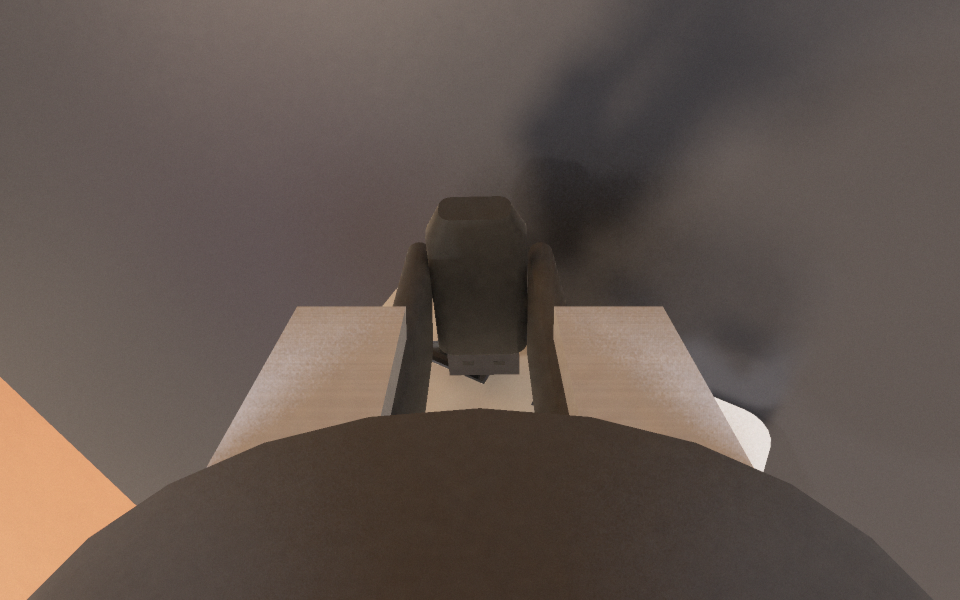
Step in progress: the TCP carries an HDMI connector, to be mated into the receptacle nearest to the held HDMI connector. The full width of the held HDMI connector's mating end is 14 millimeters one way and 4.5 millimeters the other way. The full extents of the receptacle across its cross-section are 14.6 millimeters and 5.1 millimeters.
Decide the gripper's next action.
Swing the HDMI connector's rear end 9° to the right and 8° away from the viewer, pivoting on its tip. Roll it 24° clockwise, as seen from its rear end. Move the HDMI connector 6.1 mm to the left and 2.8 mm away from the viewer. Then slide it straight in.
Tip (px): (484, 366)
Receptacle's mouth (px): (455, 359)
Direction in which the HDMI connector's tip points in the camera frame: [0.04, 0.63, 0.78]
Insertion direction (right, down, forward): [-0.13, 0.71, 0.69]
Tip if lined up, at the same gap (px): (457, 351)
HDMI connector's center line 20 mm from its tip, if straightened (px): (498, 295)
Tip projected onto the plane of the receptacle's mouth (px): (483, 374)
